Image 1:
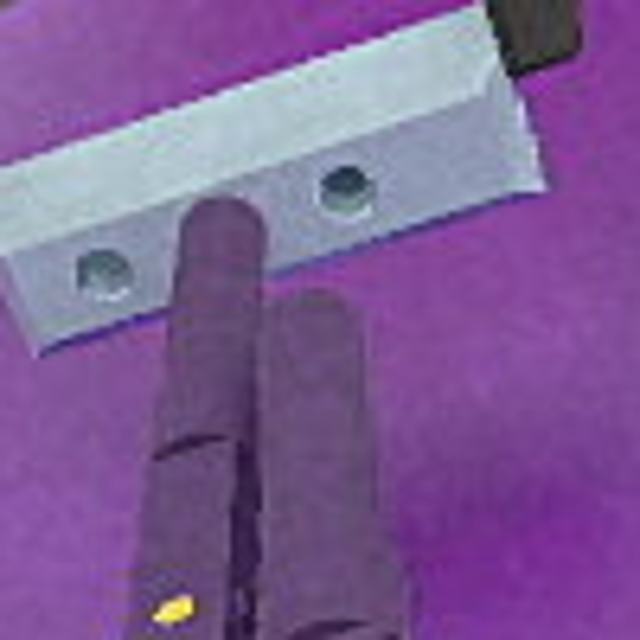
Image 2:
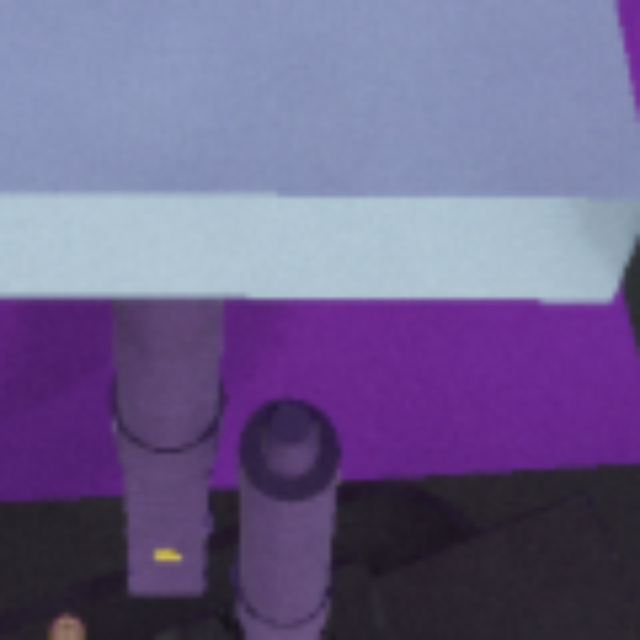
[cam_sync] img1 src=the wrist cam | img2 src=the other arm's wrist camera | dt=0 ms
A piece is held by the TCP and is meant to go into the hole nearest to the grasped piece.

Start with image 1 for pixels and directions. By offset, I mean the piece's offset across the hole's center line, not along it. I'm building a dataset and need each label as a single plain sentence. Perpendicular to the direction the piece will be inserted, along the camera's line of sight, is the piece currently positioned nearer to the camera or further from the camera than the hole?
It is positioned nearer to the camera.
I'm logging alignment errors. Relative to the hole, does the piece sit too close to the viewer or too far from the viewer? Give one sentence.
It sits too close to the viewer.
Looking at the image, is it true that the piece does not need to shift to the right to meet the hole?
No
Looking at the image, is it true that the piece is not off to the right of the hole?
Yes
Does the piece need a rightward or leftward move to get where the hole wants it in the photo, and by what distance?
Rightward, 3.5 mm
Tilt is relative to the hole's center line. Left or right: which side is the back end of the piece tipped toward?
Right
